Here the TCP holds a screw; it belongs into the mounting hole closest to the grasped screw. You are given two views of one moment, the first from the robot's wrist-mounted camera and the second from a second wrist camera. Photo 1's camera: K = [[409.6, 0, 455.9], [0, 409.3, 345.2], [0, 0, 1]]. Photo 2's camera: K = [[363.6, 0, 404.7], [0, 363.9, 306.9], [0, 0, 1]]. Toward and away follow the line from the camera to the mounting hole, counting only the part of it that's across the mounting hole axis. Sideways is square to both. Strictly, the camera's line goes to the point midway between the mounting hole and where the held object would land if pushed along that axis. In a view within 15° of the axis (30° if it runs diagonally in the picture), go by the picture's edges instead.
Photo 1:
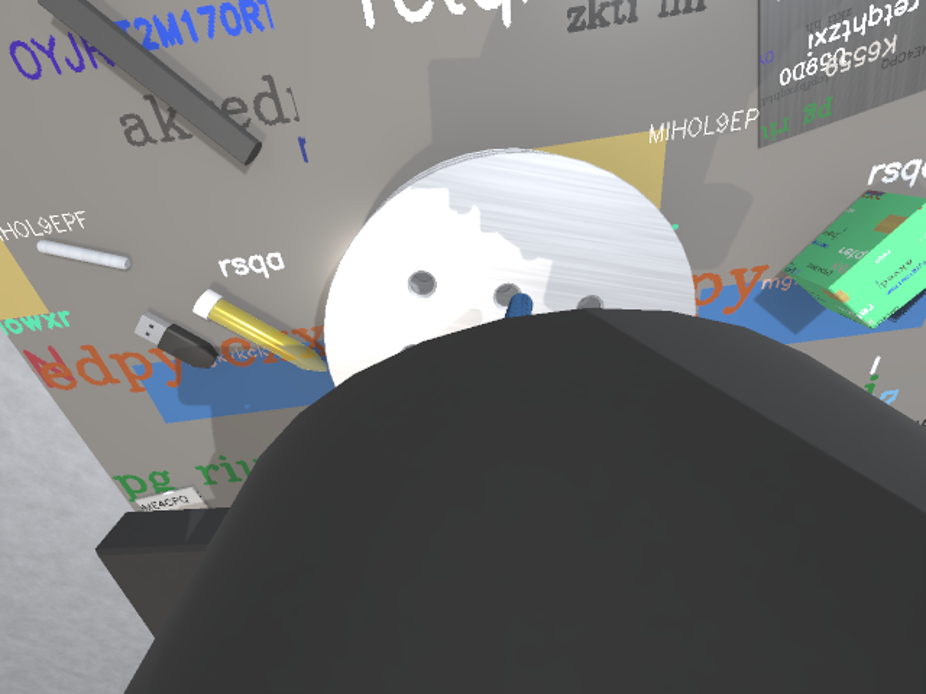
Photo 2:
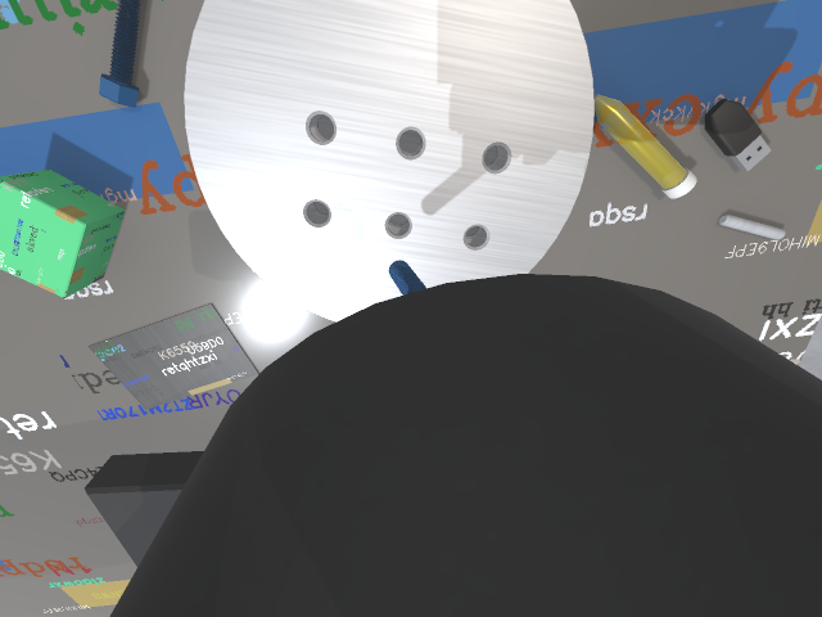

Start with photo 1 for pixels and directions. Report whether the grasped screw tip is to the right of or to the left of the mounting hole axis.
Right
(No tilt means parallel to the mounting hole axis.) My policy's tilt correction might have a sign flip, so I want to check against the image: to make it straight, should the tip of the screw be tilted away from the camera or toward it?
The tip should be tilted toward the camera.
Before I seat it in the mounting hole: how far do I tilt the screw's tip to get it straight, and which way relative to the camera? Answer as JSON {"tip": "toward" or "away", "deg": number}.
{"tip": "toward", "deg": 6}
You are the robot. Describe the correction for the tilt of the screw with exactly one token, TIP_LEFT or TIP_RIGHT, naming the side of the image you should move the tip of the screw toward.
TIP_LEFT
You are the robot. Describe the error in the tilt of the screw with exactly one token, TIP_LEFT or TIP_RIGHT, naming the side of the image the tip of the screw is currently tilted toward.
TIP_RIGHT
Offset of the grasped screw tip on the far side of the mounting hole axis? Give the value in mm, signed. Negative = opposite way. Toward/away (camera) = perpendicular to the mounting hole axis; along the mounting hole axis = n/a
-7.8
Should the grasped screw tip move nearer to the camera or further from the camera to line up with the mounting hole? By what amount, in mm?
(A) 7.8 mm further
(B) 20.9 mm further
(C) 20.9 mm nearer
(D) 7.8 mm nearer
A
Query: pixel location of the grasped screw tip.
[521, 303]
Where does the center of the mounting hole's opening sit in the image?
[507, 296]
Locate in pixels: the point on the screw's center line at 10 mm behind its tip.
[518, 315]
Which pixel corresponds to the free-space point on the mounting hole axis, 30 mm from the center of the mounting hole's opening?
[519, 328]
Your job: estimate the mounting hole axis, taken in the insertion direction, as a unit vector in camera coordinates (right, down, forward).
[-0.02, -0.46, 0.89]
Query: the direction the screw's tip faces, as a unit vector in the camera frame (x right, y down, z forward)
[0.23, -0.45, 0.86]
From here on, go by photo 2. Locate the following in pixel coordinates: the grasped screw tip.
[398, 269]
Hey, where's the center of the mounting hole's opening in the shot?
[398, 225]
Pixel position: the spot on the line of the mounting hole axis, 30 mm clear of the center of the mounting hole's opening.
[399, 248]
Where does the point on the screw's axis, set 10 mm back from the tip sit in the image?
[406, 279]
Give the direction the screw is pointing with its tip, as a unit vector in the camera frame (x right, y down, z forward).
[-0.28, -0.45, 0.85]
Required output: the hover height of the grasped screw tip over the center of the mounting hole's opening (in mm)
28.9
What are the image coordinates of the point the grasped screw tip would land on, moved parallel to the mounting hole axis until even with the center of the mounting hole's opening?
[398, 245]
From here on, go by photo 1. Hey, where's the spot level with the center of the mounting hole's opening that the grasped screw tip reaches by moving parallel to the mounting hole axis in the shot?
[509, 276]
